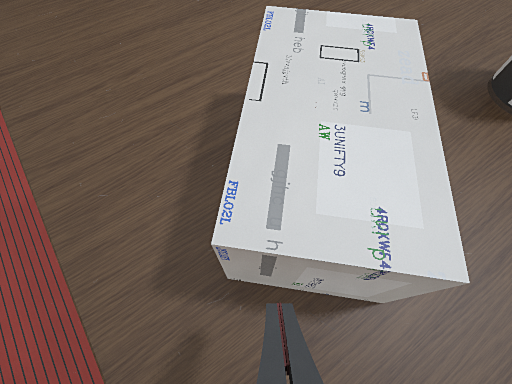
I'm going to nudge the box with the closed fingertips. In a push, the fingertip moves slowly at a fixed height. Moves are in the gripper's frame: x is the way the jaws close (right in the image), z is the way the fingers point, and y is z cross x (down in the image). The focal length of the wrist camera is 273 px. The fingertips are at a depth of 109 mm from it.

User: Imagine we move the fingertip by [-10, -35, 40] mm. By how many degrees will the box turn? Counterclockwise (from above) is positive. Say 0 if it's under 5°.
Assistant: -12

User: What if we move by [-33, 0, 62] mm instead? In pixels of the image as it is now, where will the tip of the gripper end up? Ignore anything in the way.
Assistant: [214, 230]

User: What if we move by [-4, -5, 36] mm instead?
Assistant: [264, 247]

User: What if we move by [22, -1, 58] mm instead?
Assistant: [306, 231]

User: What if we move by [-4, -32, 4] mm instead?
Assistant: [268, 232]

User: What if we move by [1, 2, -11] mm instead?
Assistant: [283, 333]

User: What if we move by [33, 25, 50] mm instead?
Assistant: [324, 276]
